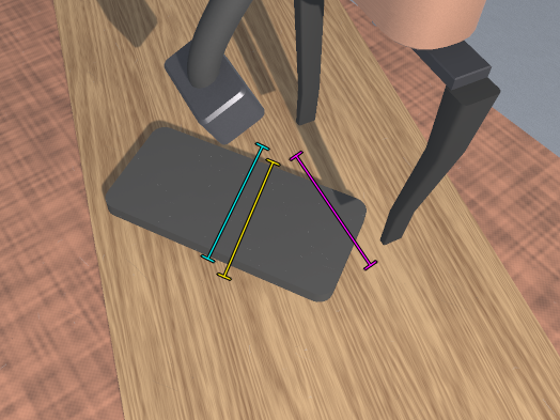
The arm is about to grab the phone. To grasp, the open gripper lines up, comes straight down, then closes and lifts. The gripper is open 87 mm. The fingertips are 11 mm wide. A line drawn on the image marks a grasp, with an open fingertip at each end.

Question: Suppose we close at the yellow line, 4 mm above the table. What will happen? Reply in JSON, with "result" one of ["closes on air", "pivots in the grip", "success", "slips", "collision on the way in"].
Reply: {"result": "success"}
